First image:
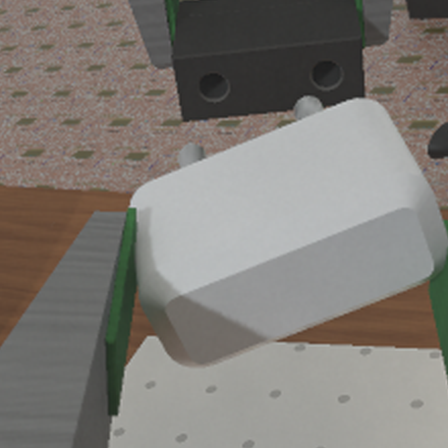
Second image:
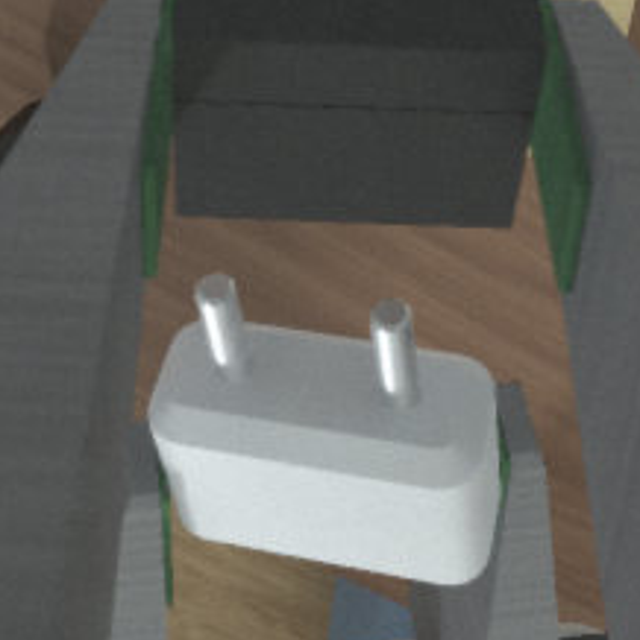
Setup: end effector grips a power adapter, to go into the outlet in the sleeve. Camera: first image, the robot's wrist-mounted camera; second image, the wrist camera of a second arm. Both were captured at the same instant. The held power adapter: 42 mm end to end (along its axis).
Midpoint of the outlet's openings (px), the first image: (269, 81)
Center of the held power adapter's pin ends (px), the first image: (249, 131)
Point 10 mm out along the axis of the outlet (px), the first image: (270, 109)
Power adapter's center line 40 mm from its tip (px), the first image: (297, 280)
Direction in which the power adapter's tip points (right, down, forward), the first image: [-0.13, -0.52, 0.84]
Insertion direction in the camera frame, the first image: [0.02, -0.56, 0.83]
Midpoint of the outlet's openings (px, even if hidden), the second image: (342, 174)
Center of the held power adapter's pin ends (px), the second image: (300, 299)
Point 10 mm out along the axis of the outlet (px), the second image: (336, 238)
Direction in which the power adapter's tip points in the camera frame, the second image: [-0.13, -0.75, -0.65]
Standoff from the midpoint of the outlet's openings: 18.7 mm
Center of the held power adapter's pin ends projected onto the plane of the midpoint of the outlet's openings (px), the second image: (308, 183)
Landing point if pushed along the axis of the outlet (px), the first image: (249, 76)
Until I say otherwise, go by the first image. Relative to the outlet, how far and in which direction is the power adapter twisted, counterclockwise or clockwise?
It's twisted 13.7° counterclockwise.
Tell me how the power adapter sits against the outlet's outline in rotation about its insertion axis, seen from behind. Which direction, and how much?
Counterclockwise, 13.7 degrees
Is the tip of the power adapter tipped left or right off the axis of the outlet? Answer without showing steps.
Left
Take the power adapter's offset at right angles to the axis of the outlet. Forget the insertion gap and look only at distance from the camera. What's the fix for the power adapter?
Move it away from the camera.
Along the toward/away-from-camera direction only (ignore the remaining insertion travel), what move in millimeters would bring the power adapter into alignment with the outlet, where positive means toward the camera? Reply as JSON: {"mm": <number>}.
{"mm": -1.0}
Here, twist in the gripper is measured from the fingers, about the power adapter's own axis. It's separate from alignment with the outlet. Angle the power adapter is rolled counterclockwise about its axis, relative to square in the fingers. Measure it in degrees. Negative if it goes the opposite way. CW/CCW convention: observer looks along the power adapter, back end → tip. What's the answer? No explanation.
+23.1
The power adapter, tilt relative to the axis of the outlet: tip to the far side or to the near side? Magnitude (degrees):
Far side, 2.1°
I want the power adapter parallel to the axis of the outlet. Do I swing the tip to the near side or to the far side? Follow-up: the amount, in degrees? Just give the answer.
Near side, 2.1°
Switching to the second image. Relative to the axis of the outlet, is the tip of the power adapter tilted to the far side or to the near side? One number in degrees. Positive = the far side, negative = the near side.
+0.7
